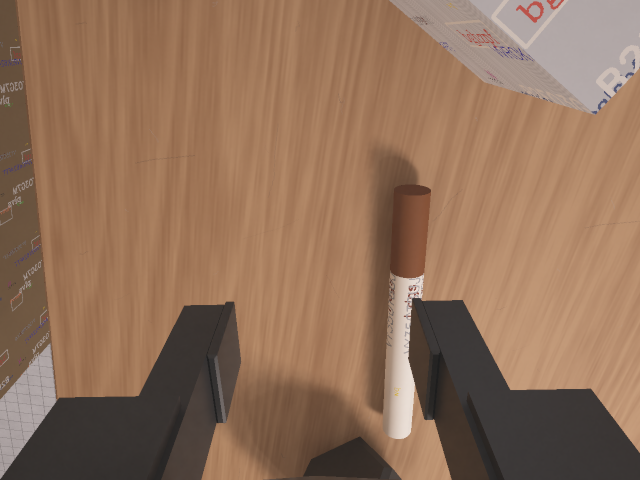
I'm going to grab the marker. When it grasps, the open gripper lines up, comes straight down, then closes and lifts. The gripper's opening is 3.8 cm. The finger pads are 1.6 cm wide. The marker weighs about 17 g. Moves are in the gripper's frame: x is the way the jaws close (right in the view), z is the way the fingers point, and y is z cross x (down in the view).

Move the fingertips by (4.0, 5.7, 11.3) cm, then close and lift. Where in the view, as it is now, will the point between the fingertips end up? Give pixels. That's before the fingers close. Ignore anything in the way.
(405, 292)

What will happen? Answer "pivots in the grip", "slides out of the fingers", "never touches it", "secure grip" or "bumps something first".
secure grip

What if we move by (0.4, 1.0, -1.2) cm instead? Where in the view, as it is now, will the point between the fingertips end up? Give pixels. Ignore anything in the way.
(343, 405)

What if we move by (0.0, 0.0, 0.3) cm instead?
(323, 321)

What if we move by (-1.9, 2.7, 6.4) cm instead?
(274, 292)

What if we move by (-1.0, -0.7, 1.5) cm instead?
(284, 270)

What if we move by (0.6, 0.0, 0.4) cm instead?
(348, 319)

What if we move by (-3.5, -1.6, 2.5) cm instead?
(185, 224)

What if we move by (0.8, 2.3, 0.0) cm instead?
(356, 410)

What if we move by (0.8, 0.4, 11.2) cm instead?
(340, 190)
